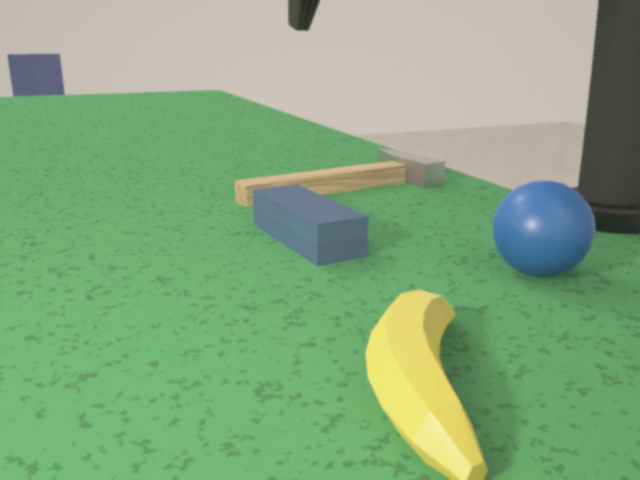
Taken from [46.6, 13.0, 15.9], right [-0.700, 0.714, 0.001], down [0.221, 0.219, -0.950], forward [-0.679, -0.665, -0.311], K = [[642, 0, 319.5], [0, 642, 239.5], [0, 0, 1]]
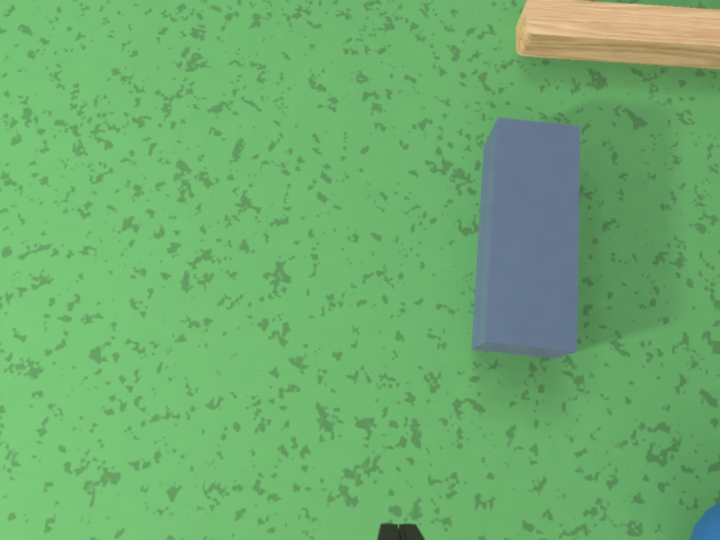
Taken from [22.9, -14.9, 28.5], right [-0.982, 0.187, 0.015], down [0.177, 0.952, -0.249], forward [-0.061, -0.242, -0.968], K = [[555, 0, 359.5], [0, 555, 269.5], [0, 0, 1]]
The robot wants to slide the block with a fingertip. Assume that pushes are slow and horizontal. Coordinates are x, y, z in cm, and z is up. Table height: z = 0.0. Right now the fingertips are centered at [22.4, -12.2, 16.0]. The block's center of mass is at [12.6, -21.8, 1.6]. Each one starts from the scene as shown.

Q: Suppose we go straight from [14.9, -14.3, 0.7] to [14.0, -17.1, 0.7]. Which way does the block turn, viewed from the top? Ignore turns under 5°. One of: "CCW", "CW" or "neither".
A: neither

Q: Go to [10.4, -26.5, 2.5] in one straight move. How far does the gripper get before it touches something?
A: About 21.9 cm

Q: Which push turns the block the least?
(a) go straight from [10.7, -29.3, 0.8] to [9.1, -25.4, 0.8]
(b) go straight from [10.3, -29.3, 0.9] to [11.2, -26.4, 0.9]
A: (b)

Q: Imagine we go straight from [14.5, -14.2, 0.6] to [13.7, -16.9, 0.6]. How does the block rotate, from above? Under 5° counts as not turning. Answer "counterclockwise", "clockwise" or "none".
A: none

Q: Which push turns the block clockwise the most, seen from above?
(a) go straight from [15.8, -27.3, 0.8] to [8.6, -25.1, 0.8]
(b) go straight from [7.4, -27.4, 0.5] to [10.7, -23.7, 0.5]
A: (a)

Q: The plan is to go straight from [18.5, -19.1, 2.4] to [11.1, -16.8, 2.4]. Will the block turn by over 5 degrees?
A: Yes.

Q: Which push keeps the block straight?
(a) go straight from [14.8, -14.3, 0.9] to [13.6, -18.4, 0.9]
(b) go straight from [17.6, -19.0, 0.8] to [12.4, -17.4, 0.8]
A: (a)

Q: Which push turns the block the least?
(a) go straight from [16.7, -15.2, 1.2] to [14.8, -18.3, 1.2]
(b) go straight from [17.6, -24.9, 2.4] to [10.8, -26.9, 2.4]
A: (a)

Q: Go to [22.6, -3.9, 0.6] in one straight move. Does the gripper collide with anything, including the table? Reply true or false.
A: true
